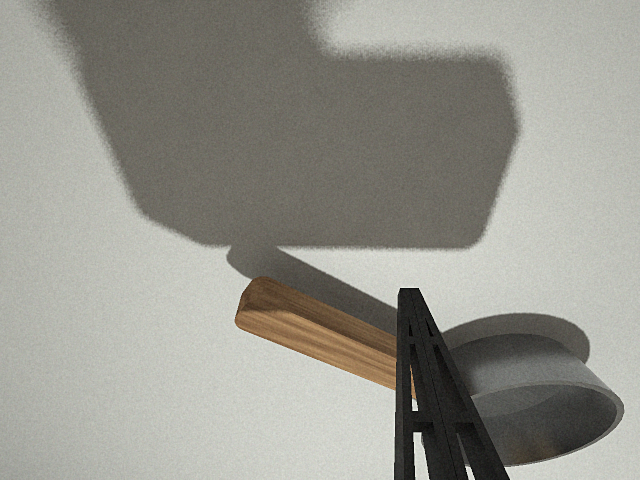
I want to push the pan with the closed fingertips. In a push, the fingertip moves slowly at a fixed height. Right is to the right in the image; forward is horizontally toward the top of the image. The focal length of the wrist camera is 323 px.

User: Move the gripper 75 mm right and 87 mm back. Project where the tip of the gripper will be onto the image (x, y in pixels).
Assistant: (514, 398)

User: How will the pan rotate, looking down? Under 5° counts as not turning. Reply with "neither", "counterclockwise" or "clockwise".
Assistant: clockwise

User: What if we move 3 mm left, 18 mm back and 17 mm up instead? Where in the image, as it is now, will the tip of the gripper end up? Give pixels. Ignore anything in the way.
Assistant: (402, 351)

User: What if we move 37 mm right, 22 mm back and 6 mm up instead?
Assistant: (485, 337)
